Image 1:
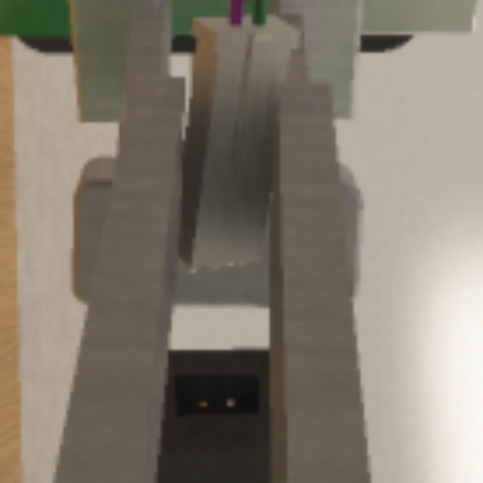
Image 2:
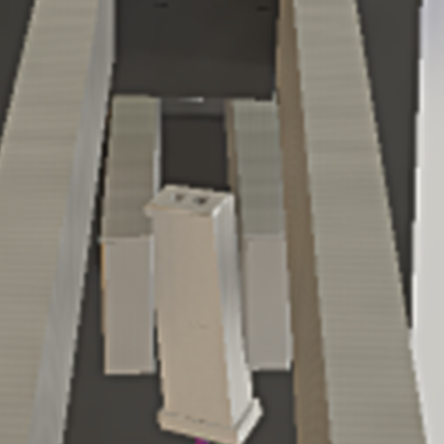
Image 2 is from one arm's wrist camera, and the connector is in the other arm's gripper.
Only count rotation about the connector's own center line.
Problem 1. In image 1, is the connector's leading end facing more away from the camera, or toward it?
Away

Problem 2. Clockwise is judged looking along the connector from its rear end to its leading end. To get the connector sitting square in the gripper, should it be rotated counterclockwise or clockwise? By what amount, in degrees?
Clockwise, 28.0 degrees

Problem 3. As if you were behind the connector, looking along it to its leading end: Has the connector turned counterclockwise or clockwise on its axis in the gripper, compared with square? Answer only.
Counterclockwise

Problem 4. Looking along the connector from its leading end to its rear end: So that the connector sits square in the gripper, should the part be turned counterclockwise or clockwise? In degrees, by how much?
Counterclockwise, 28.0 degrees
